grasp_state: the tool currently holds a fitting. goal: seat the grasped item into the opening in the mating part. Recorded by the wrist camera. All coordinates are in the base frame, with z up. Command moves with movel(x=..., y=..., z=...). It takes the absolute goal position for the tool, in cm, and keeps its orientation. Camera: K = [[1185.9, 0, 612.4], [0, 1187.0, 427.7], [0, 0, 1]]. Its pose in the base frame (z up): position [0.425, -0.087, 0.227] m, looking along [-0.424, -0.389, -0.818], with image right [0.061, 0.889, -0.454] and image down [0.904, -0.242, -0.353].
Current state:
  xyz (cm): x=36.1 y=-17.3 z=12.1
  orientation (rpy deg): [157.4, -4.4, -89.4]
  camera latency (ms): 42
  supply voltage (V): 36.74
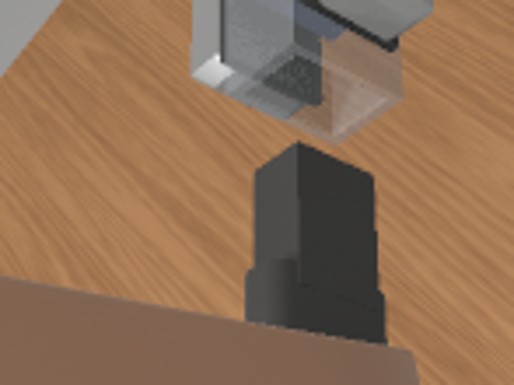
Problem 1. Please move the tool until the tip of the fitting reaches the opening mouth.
movel(x=35.0, y=-17.3, z=12.2)
